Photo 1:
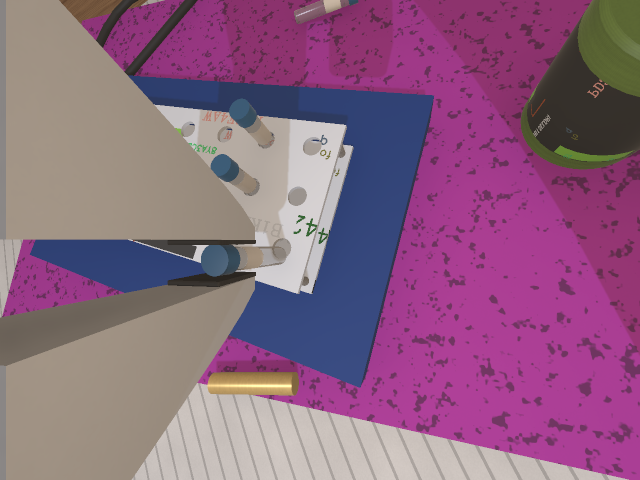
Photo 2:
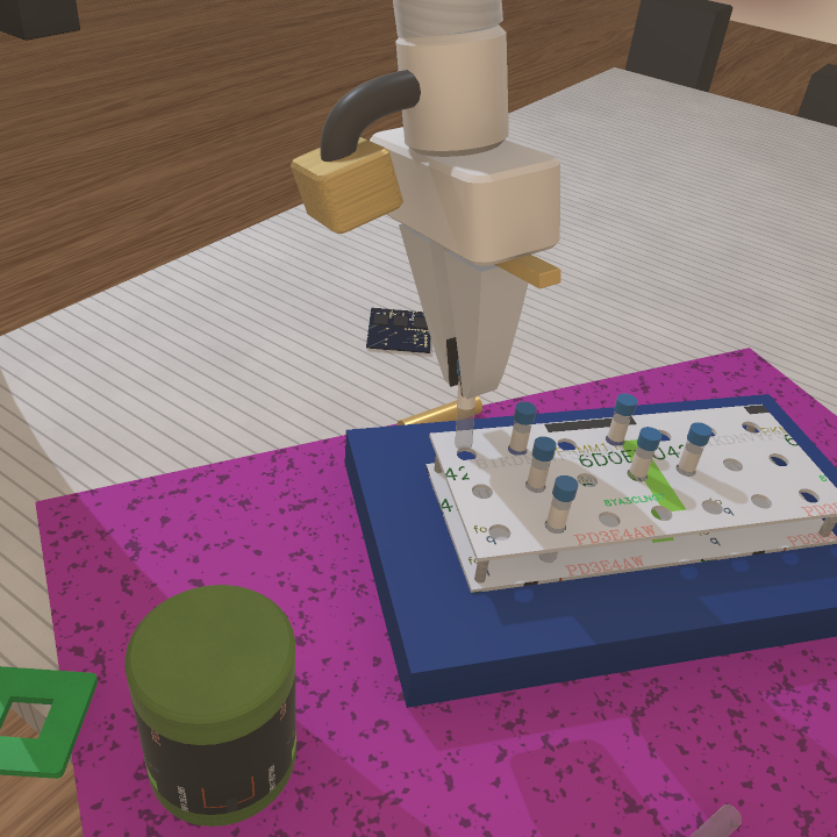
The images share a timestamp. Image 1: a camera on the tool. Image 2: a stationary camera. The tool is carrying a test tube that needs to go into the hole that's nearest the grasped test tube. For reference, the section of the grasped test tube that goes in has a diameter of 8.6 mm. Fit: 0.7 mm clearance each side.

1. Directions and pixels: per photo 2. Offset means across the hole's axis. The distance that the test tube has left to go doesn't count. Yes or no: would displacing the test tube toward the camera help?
Yes
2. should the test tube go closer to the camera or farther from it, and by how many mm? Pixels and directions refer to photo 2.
closer to the camera, 3.2 mm
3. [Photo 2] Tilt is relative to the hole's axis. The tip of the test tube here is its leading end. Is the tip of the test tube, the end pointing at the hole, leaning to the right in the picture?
Yes
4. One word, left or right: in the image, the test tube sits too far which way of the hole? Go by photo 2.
left
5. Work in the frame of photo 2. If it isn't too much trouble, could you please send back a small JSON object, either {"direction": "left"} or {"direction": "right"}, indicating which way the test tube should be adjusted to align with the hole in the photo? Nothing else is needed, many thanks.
{"direction": "right"}
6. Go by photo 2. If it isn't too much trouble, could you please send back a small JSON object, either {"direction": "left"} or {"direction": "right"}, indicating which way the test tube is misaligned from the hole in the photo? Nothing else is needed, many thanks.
{"direction": "left"}
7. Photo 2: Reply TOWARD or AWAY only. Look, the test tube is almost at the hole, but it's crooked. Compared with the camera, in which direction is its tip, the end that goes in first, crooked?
TOWARD
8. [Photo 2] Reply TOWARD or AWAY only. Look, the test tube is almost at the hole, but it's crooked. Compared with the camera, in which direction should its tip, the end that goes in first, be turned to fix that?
AWAY
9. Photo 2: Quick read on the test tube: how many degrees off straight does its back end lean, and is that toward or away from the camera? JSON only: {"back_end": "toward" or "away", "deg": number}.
{"back_end": "away", "deg": 8}
